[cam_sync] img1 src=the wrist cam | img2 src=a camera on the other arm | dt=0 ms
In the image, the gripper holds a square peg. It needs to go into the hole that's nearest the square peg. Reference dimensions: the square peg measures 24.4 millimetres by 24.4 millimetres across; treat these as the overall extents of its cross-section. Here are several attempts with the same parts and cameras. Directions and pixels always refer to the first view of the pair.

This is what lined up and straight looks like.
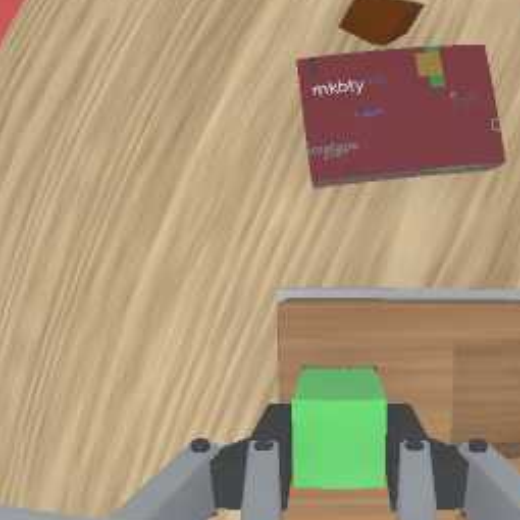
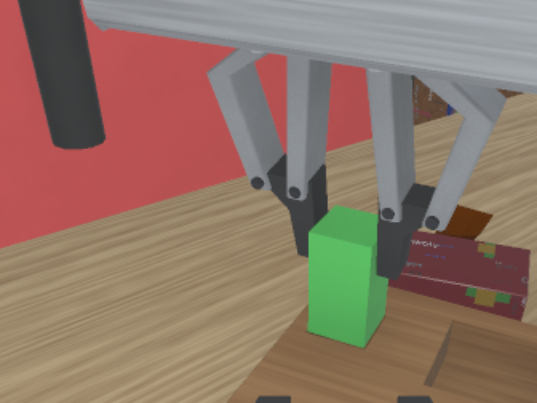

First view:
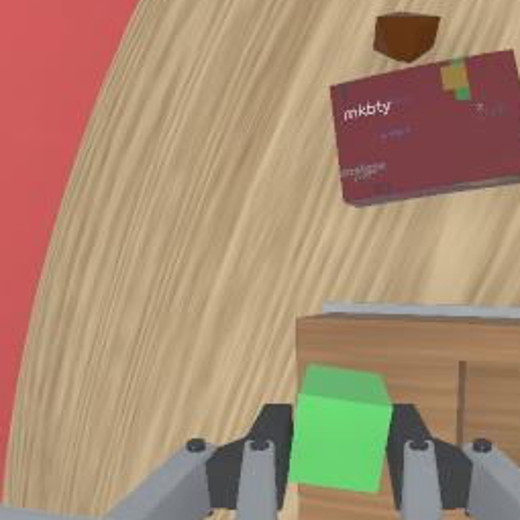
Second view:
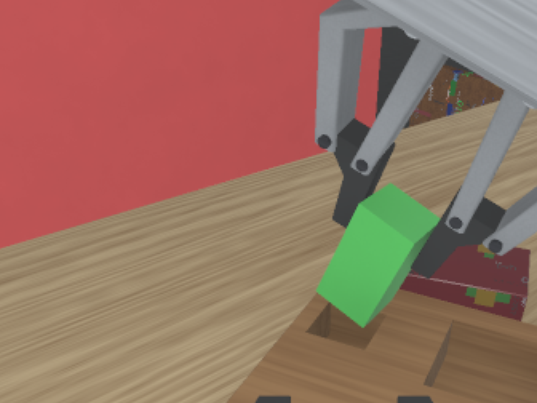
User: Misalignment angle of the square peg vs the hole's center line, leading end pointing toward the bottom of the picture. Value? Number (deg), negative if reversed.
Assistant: -1
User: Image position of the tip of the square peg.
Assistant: [339, 403]

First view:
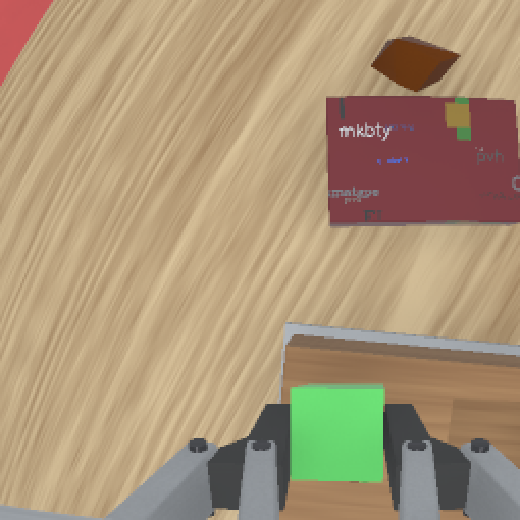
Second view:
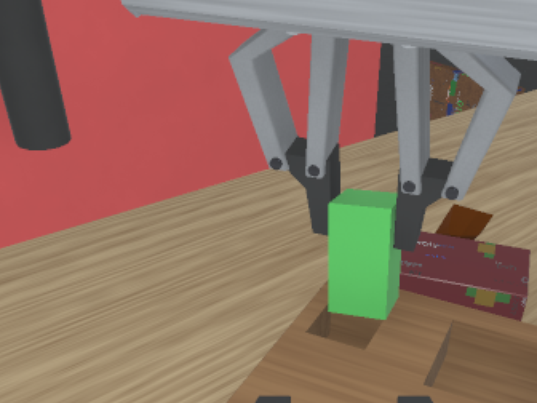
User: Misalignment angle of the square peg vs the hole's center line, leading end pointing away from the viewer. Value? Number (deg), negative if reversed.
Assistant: 10
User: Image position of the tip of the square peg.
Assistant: [347, 419]

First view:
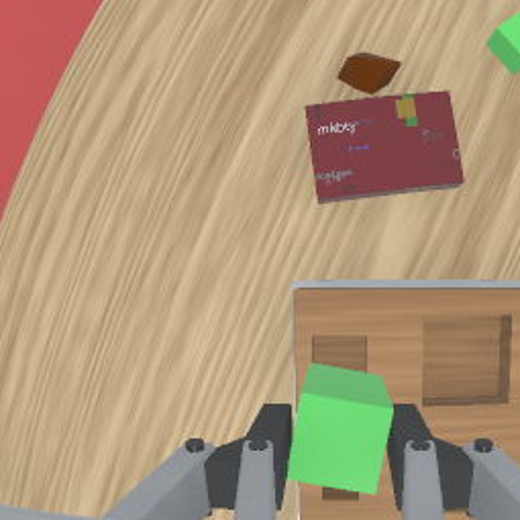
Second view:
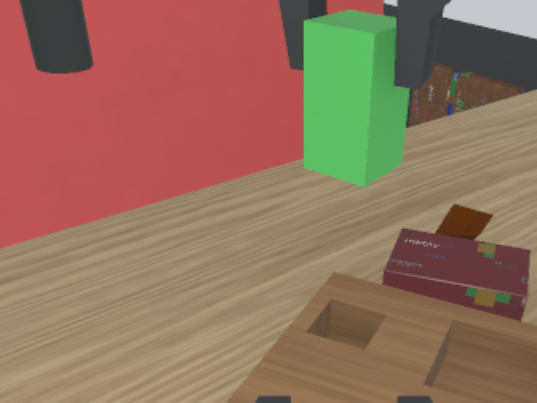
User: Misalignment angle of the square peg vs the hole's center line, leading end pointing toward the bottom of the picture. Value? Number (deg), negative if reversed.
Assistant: 0
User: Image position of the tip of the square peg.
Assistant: [339, 403]
